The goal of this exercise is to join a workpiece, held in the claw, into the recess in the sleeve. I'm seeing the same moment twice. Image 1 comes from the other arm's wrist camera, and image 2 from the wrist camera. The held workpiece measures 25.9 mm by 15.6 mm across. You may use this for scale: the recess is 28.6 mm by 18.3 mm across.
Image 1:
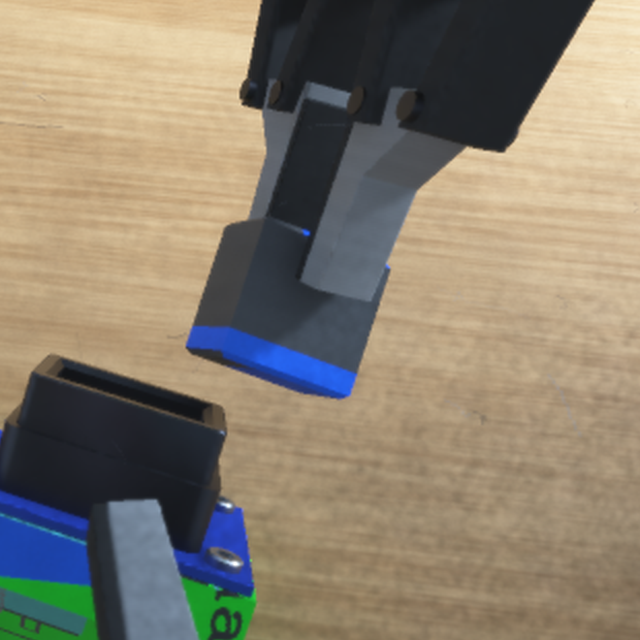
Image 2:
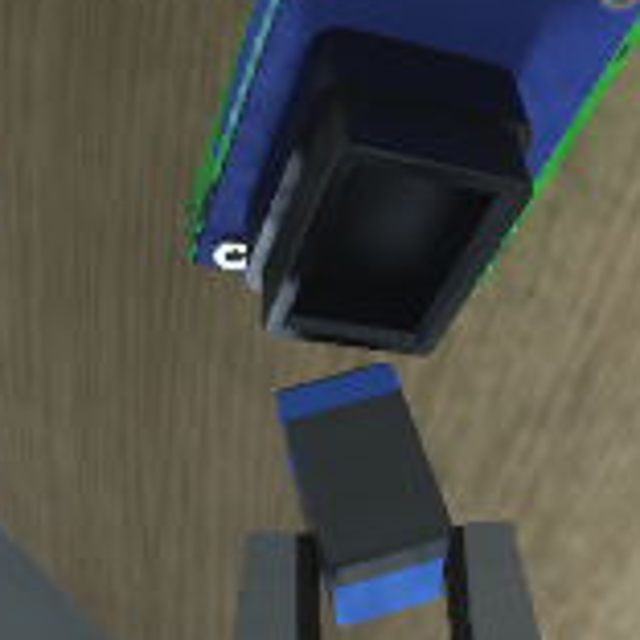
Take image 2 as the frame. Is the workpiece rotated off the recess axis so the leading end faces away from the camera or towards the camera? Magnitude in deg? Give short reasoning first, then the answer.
If it were straight, the workpiece would be seen about 56° from end-on
It's seen about 63° from end-on
Its rear end leans 63 - 56 = 7° away from the camera, so its leading end points towards the camera
Answer: Towards, 7 degrees
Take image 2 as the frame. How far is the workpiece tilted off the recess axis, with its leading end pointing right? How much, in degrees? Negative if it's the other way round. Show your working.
Leading end at (335, 418)
20 mm back along its center line: (378, 545)
If it were straight, that would be at (347, 545)
The difference has a component of 30.1 px right
At about 7.66 px/mm, that's 30.1 / 7.66 = 3.9 mm
Its rear end leans asin(3.9 / 20) = 11° that way, so its leading end points left
Answer: -11
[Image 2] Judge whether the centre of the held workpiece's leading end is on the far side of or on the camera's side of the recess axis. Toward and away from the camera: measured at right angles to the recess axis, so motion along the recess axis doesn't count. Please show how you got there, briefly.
Image 2: leading end at (335, 418), recess at (390, 265)
Image 1: leading end at (263, 376), recess at (131, 389)
Let g be the gap along the axis, d the offset away from image 2's camera, and s the offset to the right in image 2
s ≈ -9.9 mm
In image 2 it looks 20.1 mm out along the axis: 0.74 g + 0.67 d + 0.03 s = 20.1
In image 1 it looks 21.9 mm across the axis (right is positive): 0.92 d - 0.39 s = 21.9
Solving: g = 9.8 mm, d = 19.6 mm
Answer: Far side
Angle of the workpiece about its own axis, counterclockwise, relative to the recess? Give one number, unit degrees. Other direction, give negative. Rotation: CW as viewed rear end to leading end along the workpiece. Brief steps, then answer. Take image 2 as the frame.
Across its leading end, its midline runs from (288, 431) to (381, 405)
Matched to the recess, that would run from (290, 422) to (378, 414)
So it's rolled about 21° counterclockwise
Answer: 21
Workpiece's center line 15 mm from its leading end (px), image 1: (289, 298)
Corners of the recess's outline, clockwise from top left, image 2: (360, 174), (499, 202), (415, 340), (292, 322)
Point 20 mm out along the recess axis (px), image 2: (409, 389)
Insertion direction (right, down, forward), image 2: [-0.11, -0.80, 0.59]
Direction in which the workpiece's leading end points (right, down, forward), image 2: [-0.31, -0.82, 0.48]
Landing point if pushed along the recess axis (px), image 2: (330, 362)
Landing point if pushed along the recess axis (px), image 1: (246, 426)
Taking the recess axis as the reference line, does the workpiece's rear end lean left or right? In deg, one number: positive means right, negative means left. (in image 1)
0
